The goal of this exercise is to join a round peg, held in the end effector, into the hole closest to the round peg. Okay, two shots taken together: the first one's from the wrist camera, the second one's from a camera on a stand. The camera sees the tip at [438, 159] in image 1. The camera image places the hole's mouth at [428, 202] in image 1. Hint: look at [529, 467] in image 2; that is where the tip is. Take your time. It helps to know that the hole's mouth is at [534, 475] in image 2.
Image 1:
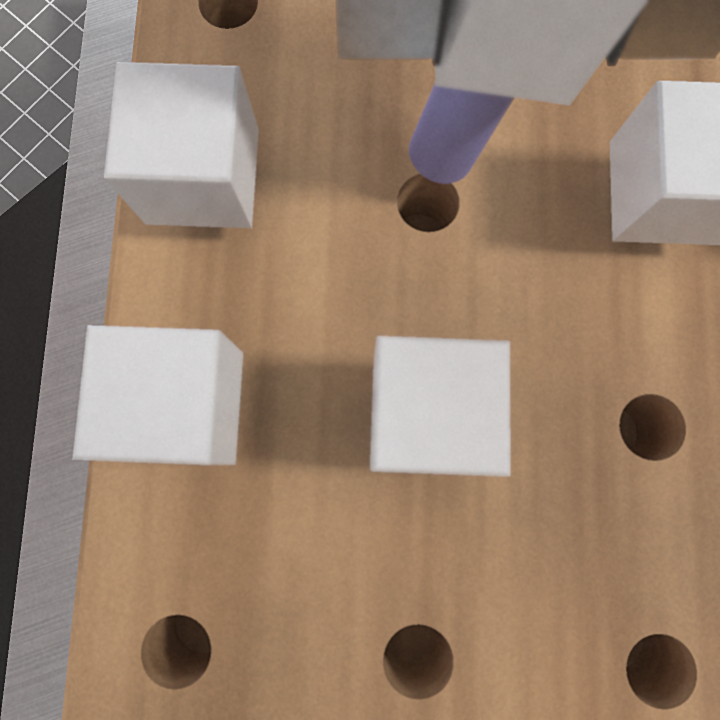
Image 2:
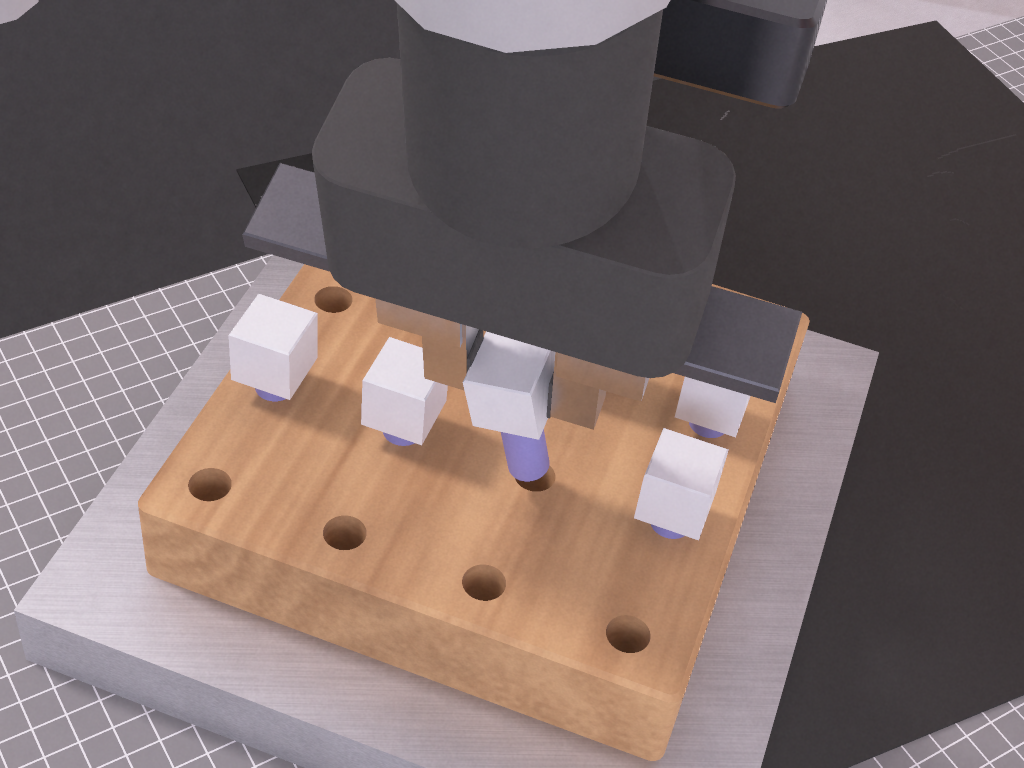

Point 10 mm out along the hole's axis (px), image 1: [434, 178]
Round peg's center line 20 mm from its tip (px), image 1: [479, 79]
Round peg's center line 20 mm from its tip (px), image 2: [520, 423]
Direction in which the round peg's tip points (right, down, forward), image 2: [0.12, 0.63, 0.77]
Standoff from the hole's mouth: 0.79 cm
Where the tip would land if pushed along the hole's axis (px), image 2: [526, 485]
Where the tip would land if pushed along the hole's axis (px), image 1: [433, 179]

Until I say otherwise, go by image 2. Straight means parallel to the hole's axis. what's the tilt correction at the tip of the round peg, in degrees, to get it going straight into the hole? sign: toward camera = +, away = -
+5.4°

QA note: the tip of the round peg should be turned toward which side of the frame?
Left

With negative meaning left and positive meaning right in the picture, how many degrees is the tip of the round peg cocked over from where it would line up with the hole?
11.7°

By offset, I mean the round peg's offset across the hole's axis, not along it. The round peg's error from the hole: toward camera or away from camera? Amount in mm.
Toward camera, 4.2 mm.

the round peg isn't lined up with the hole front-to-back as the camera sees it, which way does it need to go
back, away from the camera

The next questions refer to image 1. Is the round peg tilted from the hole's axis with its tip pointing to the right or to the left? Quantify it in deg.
Left, 8.3°

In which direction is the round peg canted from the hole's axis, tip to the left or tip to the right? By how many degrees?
Left, 8.3°
